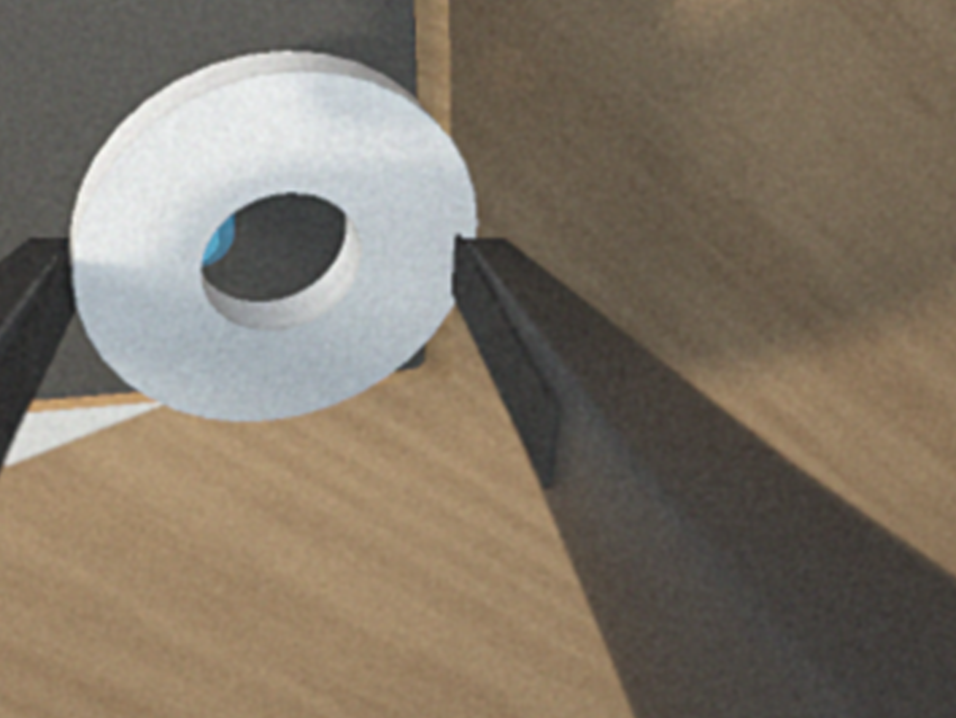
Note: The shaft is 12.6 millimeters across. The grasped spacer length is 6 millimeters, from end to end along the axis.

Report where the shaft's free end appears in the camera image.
x=187, y=237

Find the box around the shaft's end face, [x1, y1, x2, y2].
[156, 210, 218, 263]

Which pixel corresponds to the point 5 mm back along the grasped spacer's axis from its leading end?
x=280, y=260

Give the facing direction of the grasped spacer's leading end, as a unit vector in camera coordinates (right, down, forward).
[-0.22, -0.52, 0.82]

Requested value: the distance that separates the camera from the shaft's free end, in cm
14.0 cm

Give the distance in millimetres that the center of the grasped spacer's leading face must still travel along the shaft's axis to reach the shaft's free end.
19.0 mm

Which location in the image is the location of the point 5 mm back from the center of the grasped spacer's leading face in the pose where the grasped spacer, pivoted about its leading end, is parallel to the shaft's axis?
x=270, y=261

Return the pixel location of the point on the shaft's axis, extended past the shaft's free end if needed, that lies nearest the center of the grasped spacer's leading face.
x=177, y=319

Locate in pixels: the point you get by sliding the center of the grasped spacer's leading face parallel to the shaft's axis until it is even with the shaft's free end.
x=270, y=161

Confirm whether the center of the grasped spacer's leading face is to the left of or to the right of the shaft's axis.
Right

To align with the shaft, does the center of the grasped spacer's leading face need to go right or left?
Left

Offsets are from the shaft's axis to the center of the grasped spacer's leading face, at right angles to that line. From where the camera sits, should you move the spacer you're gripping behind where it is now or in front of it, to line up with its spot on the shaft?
Behind

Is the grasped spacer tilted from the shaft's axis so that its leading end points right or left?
Left
